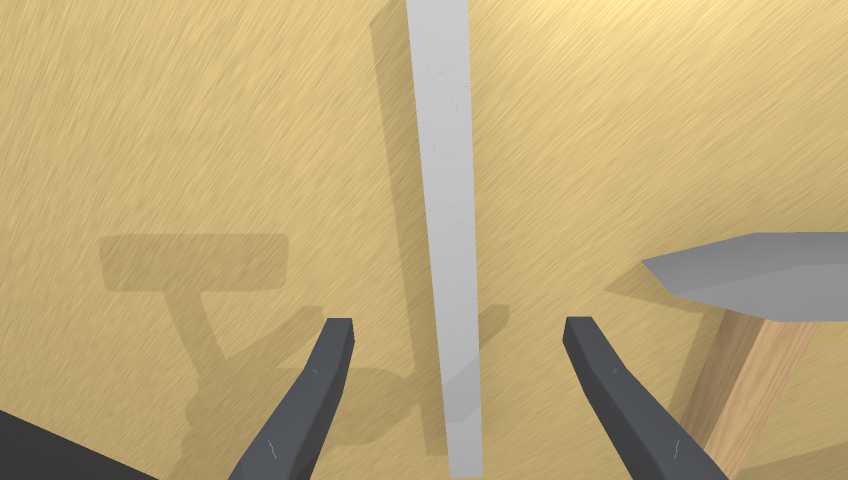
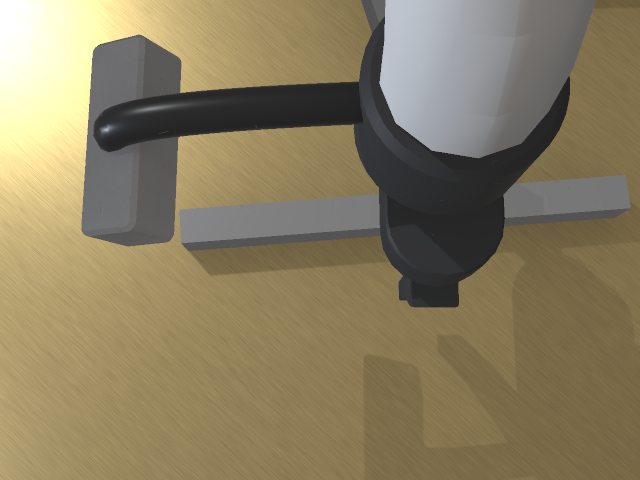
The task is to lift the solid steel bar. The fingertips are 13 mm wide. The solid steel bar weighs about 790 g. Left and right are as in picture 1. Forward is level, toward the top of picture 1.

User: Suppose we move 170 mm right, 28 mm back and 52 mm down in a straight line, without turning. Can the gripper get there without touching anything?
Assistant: No.
